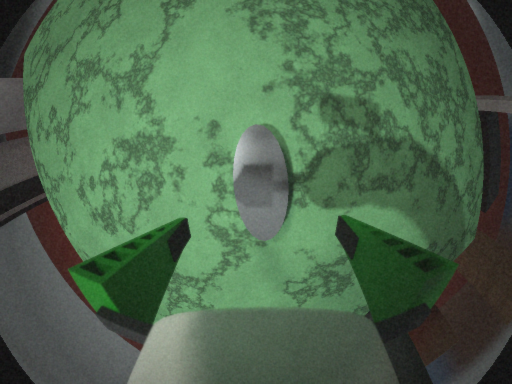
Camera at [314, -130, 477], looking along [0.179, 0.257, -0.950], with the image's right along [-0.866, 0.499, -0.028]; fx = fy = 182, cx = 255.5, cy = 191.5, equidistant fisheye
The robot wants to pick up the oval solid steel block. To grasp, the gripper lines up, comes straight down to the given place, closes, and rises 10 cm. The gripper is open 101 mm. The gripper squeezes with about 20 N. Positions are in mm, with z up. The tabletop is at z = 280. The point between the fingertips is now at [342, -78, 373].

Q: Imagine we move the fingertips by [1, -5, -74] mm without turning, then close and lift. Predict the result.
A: It's held firmly, and lifts cleanly.

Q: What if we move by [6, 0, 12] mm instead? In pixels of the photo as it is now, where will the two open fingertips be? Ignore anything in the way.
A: [176, 239] and [334, 238]

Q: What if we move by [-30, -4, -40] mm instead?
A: [231, 185] and [347, 184]

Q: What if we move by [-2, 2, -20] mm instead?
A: [201, 216] and [329, 213]

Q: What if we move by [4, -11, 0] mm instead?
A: [176, 217] and [325, 216]

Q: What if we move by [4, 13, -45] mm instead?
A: [211, 216] and [319, 214]

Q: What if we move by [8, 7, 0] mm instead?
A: [187, 239] and [329, 237]

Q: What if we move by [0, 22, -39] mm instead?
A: [218, 225] and [328, 223]

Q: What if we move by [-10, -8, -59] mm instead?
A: [215, 186] and [320, 185]
